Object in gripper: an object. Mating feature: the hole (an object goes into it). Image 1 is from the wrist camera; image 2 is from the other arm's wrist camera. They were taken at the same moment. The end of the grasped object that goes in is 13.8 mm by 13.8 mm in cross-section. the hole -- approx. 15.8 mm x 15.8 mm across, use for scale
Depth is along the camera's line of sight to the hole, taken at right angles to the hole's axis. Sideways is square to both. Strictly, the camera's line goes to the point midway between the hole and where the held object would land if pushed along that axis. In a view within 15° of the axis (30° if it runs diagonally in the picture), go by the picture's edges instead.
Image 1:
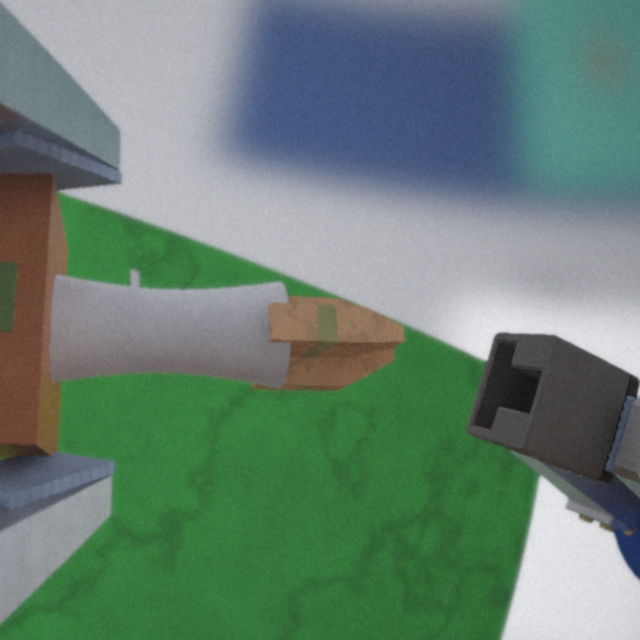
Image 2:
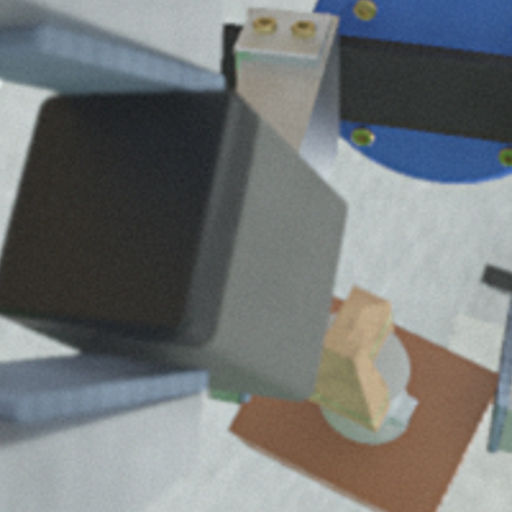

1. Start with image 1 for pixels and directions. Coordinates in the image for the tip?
[395, 338]

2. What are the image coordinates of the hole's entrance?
[508, 386]

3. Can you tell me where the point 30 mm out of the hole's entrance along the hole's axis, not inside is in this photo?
[366, 329]

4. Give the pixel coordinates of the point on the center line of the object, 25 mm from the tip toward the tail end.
[239, 333]

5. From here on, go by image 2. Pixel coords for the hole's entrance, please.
[239, 291]

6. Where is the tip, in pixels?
[342, 326]

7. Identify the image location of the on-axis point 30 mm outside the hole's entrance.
[348, 363]

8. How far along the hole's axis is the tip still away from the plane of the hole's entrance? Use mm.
26.2 mm

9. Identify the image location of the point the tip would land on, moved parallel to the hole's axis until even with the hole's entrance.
[246, 255]

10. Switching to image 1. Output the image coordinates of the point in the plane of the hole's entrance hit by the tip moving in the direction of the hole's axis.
[519, 389]

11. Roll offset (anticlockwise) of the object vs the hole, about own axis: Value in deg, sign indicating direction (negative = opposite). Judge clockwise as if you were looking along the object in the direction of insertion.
16

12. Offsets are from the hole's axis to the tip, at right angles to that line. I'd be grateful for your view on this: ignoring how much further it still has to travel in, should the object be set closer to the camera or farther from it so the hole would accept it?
farther

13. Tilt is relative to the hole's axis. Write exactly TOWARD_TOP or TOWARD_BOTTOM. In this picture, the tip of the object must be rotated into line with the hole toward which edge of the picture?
TOWARD_BOTTOM

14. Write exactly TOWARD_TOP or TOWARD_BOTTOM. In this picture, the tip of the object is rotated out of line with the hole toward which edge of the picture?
TOWARD_TOP
